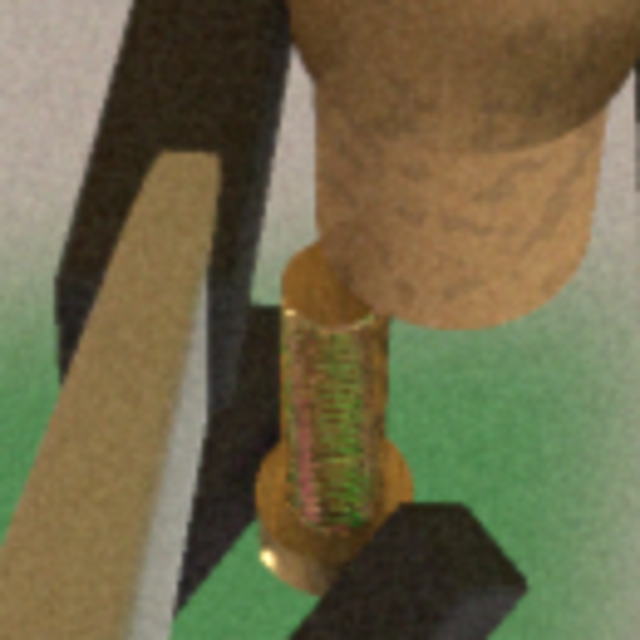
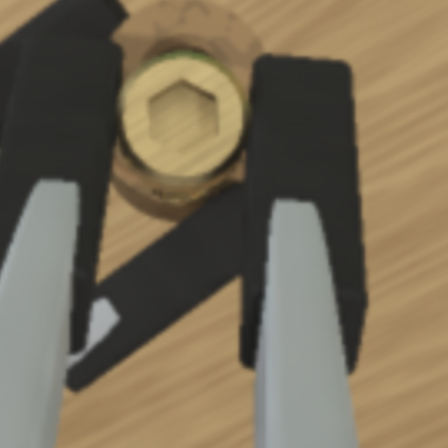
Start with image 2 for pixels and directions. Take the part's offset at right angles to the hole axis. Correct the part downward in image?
No

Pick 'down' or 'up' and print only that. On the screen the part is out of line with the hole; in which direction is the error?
down

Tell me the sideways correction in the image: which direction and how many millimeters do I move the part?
Right, 0.7 mm
